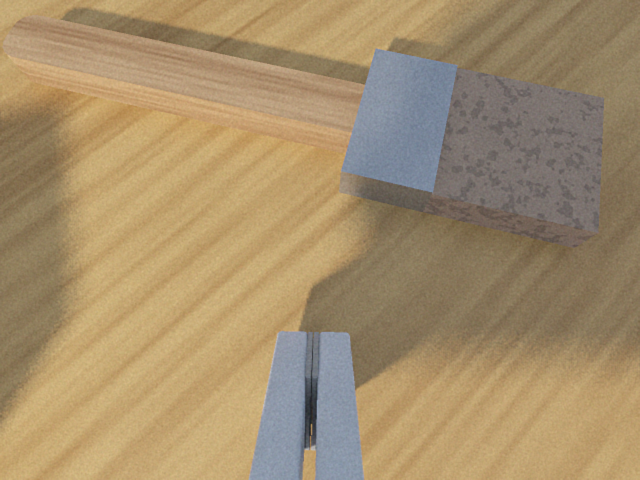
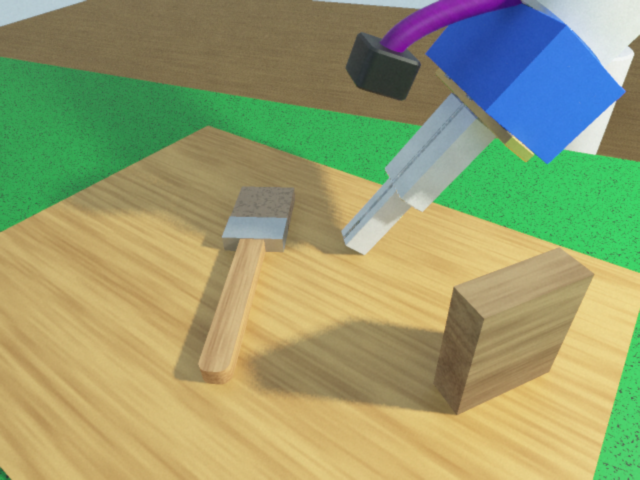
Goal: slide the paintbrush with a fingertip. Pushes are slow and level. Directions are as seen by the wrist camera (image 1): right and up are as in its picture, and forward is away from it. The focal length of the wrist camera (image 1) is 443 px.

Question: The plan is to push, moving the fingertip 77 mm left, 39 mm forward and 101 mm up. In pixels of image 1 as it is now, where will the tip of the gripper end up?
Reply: (88, 35)

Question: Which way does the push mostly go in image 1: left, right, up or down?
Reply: up

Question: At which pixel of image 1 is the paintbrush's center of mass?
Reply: (347, 117)

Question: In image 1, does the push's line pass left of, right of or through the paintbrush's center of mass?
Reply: Left of it

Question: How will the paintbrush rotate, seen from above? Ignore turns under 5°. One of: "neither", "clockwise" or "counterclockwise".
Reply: clockwise
